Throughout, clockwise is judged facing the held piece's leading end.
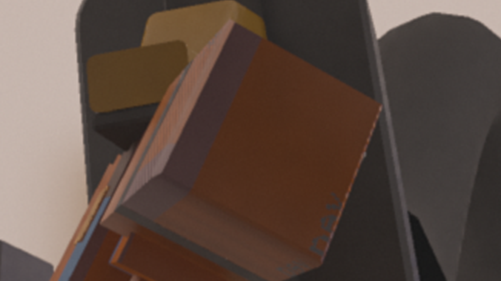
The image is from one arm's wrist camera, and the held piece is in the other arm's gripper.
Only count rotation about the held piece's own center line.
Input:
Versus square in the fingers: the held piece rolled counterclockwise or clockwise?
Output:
Clockwise
